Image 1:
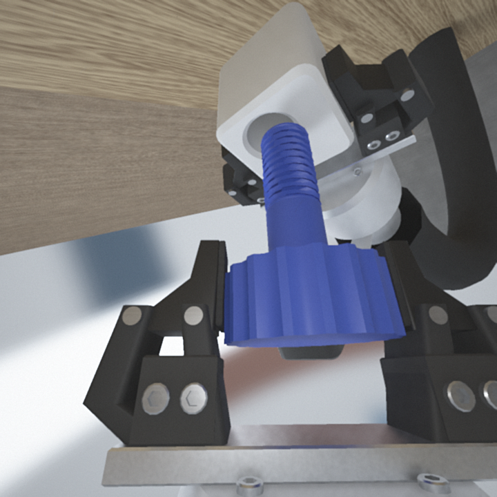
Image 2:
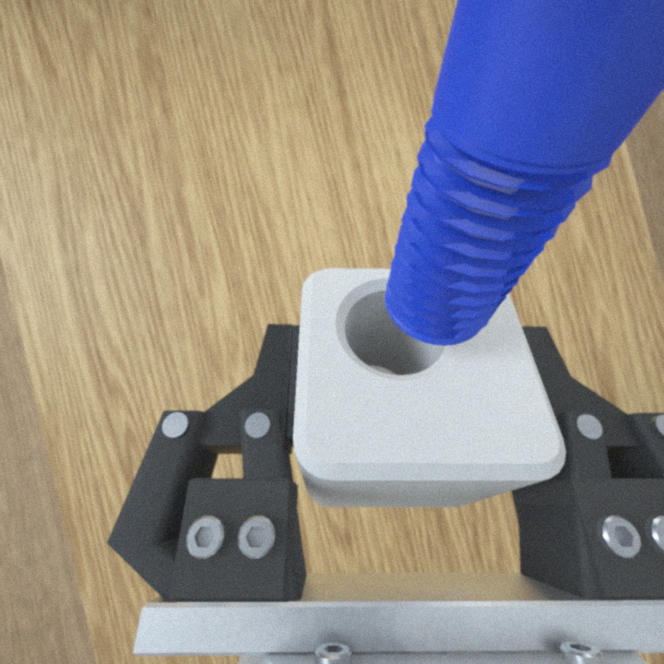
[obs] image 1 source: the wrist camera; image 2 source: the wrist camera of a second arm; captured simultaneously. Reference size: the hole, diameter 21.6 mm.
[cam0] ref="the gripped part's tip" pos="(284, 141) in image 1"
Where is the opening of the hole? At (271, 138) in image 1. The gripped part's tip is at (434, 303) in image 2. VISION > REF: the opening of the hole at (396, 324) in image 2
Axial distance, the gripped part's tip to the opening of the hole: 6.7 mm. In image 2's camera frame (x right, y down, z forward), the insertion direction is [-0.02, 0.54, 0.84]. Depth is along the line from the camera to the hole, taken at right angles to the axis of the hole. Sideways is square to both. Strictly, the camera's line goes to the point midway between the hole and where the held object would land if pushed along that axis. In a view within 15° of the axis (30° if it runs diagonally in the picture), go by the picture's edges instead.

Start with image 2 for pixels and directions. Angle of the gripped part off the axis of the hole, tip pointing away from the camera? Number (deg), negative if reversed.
1
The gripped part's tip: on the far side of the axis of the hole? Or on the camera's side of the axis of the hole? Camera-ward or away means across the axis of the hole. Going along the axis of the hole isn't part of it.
Far side
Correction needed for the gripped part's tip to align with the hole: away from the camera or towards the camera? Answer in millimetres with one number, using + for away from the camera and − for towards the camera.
-2.7
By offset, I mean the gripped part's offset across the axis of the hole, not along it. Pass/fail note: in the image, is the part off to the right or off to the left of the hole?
Off to the right
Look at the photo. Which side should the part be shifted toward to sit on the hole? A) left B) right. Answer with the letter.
A
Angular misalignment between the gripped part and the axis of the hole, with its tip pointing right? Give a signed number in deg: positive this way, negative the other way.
-1
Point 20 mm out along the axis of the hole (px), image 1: (274, 174)
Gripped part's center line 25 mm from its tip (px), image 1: (290, 191)
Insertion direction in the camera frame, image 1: [-0.02, -0.90, 0.43]
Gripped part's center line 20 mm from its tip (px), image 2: (474, 219)
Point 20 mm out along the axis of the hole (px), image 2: (419, 253)
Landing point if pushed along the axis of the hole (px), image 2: (425, 323)
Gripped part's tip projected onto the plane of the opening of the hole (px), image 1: (283, 130)
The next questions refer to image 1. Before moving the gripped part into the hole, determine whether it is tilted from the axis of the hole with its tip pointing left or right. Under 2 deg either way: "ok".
ok
